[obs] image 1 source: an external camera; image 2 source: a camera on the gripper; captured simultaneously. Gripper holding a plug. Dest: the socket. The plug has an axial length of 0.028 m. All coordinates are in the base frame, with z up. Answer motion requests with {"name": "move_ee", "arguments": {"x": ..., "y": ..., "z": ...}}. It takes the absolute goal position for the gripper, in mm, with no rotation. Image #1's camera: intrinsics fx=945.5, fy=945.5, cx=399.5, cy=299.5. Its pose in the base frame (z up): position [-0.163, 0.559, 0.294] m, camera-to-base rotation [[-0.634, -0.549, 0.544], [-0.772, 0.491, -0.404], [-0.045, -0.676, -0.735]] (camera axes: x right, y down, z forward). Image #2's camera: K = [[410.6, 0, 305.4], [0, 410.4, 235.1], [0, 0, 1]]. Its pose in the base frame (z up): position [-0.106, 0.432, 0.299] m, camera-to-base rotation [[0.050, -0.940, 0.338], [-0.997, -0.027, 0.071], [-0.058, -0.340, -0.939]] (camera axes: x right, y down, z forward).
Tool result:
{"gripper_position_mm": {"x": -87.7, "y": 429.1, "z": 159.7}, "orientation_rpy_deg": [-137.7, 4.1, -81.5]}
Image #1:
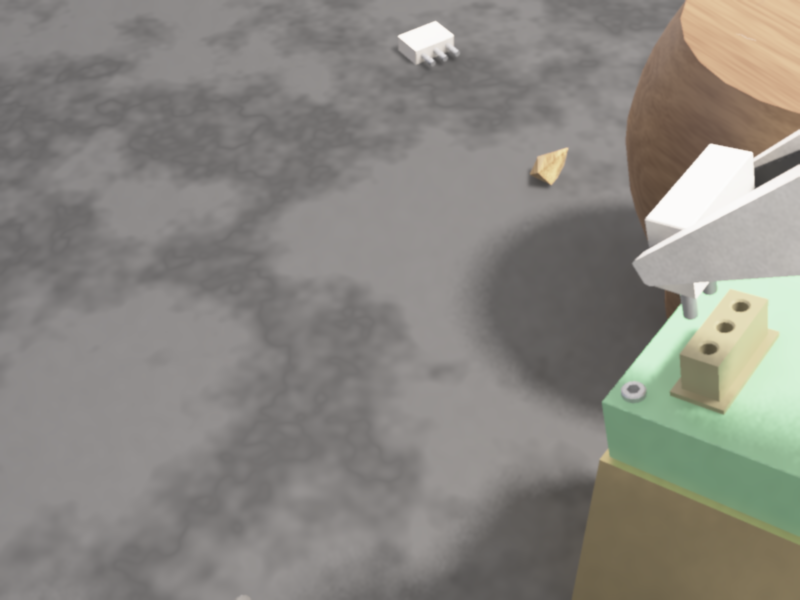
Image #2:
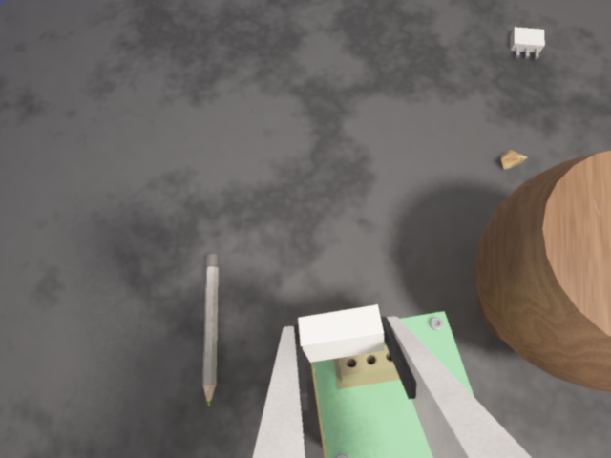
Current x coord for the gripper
-87.7
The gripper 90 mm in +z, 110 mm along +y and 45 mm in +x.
{"name": "move_ee", "arguments": {"x": -42.7, "y": 539.1, "z": 249.7}}
